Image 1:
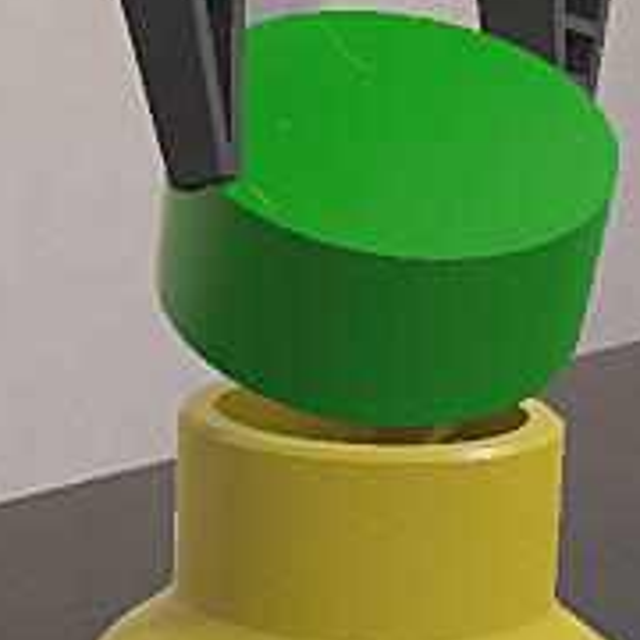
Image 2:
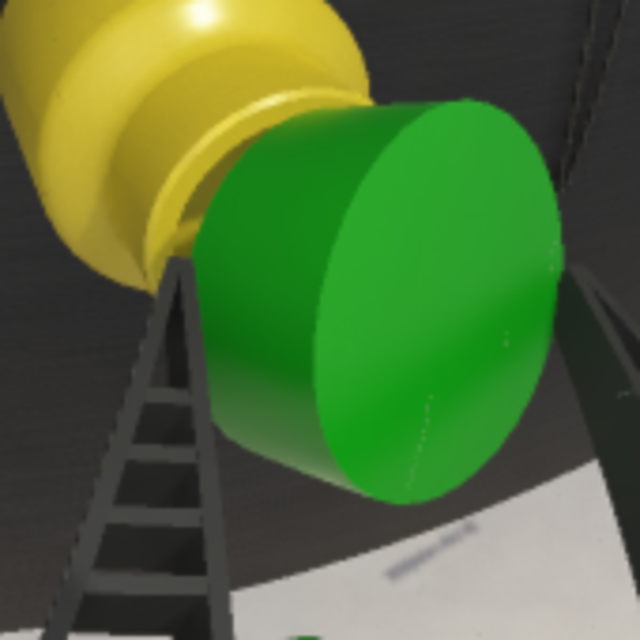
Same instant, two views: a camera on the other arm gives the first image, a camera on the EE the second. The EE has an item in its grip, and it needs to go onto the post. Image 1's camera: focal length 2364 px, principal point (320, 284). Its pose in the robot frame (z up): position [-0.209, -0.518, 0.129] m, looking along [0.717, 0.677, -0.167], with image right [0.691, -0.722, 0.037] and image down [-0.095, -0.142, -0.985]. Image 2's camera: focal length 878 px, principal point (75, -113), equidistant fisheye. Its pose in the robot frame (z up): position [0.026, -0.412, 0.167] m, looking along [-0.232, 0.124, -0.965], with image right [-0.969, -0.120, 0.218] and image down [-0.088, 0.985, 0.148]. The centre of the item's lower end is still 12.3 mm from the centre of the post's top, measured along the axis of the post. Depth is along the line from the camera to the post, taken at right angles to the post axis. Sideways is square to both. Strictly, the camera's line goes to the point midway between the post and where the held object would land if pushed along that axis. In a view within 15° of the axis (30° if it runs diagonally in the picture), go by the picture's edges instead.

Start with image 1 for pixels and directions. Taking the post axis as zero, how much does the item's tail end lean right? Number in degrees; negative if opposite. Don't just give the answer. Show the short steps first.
Leading end at (369, 289)
20 mm back along its center line: (396, 127)
If it were straight, that would be at (377, 96)
The difference has a component of 20.1 px right
At about 9.98 px/mm, that's 20.1 / 9.98 = 2.0 mm
Its tail end leans asin(2.0 / 20) = 6° that way, so its leading end points left
Answer: 6
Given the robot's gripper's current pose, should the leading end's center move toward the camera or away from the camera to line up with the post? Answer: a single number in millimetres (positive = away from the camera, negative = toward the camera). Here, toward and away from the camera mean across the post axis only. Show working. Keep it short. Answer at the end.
Image 1: leading end at (369, 289), post at (371, 408)
Image 2: leading end at (327, 285), post at (290, 229)
Let g be the gap along the axis, d the offset away from image 1's camera, and s the offset to the right in image 1
s ≈ -0.7 mm
In image 1 it looks 12.3 mm out along the axis: 0.98 g + 0.22 d = 12.3
In image 2 it looks -1.2 mm across the axis (right is positive): -1.0 d + 0.07 s = -1.2
Solving: g = 12.3 mm, d = 1.2 mm
Answer: -1.2
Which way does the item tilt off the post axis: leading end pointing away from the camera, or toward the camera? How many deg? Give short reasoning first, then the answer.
If it were straight, the item would be seen about 80° from end-on
It's seen about 54° from end-on
Its tail end leans 80 - 54 = 26° toward the camera, so its leading end points away from the camera
Answer: away, 26°
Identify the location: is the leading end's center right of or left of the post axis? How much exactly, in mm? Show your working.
Leading end at (369, 289), post at (371, 408)
Gap along the axis ≈ 12.3 mm
Pushed straight on, it lands at (364, 405)
Its miss has a component of 6.7 px left
Scale that way ≈ 9.61 px/mm
Offset = 6.7 / 9.61 = 0.7 mm
Answer: left, 0.7 mm
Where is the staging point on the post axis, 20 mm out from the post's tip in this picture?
(379, 217)
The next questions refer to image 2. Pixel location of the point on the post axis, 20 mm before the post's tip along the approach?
(362, 309)
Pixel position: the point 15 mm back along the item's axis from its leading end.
(422, 300)
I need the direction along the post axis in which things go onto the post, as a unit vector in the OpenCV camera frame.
[-0.22, -0.15, 0.96]
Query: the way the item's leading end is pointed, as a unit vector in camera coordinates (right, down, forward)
[-0.49, 0.21, 0.84]
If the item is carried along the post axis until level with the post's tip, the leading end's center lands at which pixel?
(285, 237)
